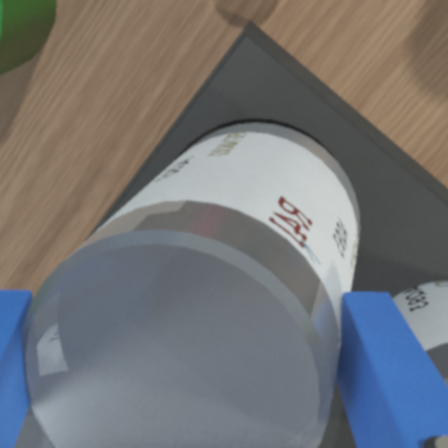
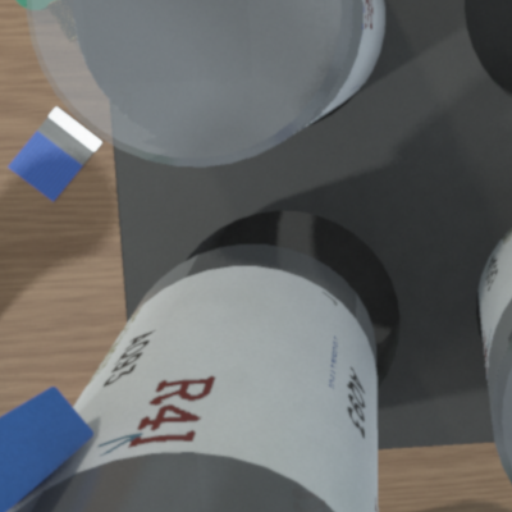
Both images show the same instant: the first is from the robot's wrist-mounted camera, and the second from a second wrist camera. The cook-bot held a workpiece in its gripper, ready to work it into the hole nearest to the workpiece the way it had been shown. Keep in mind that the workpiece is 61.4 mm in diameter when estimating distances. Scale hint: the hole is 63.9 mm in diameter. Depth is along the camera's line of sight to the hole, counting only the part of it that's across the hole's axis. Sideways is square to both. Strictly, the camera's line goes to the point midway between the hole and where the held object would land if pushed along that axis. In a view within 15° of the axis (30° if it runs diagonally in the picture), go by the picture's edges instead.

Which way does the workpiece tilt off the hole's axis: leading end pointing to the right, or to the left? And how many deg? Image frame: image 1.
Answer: right, 8 degrees

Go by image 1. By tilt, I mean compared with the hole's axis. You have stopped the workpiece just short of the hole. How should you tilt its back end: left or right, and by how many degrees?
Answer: Right, 8°
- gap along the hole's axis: 19.1 mm
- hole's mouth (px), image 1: [254, 217]
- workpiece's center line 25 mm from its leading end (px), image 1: [244, 250]

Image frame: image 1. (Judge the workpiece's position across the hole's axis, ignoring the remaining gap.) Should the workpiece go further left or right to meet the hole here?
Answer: left
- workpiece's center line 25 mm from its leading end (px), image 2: [238, 411]
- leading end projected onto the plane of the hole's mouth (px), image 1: [259, 206]
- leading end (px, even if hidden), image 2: [253, 356]
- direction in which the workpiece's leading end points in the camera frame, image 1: [0.21, -0.41, 0.89]
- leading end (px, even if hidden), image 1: [258, 223]
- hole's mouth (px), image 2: [284, 324]
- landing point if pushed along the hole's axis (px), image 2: [270, 328]
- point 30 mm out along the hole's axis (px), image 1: [252, 246]

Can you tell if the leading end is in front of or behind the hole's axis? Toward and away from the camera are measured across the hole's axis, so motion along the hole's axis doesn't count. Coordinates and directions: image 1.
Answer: in front

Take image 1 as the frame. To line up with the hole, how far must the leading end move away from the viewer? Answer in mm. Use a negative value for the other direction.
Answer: 3.7
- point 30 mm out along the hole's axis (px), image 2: [258, 368]

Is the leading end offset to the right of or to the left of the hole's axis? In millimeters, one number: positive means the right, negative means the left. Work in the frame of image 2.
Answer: -2.6
